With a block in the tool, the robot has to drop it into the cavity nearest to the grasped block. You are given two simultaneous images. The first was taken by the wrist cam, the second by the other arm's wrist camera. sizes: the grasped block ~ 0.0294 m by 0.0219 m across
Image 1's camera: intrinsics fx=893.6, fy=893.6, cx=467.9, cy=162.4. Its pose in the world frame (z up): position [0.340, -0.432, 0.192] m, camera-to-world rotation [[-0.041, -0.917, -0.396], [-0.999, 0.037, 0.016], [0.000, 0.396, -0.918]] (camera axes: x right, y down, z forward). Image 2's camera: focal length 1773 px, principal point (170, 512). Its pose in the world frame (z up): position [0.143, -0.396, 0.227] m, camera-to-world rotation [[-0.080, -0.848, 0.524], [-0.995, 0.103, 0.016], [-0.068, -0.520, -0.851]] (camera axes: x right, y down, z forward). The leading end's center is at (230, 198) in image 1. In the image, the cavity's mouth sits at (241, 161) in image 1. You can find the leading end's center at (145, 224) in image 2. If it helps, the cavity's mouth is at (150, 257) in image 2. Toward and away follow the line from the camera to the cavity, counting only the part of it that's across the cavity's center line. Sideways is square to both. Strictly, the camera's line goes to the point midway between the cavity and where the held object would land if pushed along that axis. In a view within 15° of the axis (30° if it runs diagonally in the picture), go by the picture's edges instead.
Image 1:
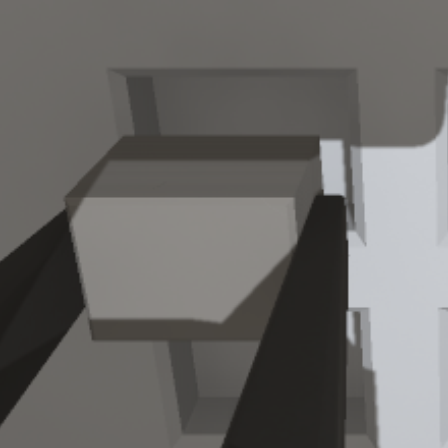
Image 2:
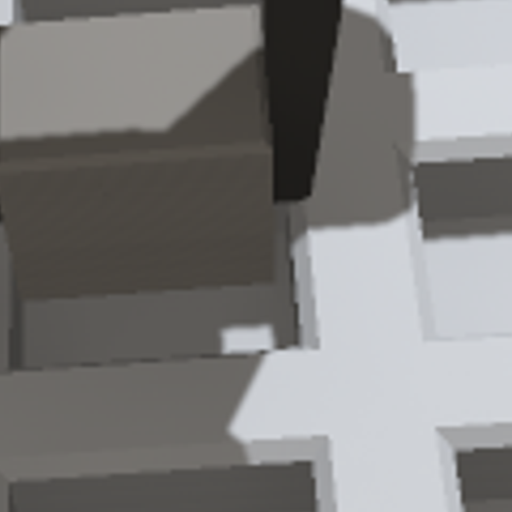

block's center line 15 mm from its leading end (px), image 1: (204, 245)
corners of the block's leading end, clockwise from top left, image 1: (131, 138), (315, 138), (323, 255), (150, 255)
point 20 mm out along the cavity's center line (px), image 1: (209, 216)
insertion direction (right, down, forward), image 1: [0.00, -0.40, 0.92]
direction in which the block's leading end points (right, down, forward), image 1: [0.00, -0.40, 0.92]
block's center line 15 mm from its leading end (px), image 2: (134, 135)
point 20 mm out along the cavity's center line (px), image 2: (136, 144)
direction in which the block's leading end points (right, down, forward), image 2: [0.07, 0.52, 0.85]
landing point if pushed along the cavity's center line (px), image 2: (151, 273)
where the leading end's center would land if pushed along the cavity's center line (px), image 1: (244, 175)
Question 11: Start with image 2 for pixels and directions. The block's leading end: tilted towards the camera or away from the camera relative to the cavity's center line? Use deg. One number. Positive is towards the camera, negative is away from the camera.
0
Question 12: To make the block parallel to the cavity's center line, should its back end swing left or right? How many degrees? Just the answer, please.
0 degrees
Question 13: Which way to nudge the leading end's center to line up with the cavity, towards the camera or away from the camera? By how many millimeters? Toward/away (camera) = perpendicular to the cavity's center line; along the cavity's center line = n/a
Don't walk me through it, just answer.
2 mm away
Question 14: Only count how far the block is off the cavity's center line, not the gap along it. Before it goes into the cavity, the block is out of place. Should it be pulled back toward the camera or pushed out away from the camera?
Pushed out
